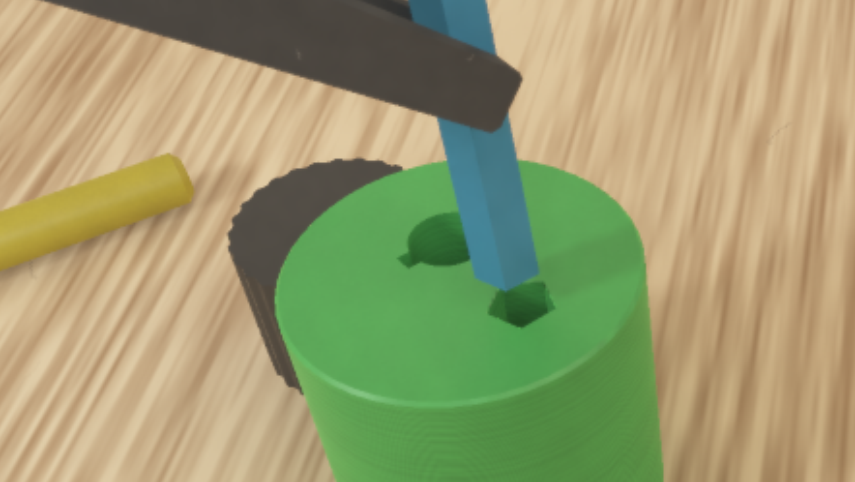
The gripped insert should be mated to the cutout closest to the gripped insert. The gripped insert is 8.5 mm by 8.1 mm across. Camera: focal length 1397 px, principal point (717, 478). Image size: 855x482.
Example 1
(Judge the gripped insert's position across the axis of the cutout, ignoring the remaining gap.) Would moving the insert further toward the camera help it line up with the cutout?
Yes

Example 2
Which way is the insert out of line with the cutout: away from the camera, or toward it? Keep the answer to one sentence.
It is out of line away from the camera.

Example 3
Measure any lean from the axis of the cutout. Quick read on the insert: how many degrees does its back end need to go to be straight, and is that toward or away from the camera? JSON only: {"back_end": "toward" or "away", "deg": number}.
{"back_end": "toward", "deg": 2}

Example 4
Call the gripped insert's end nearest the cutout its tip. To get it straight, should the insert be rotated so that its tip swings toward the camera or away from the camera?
Away from the camera

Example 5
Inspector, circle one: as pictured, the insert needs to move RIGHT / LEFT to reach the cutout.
Right

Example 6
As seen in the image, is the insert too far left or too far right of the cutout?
Too far left
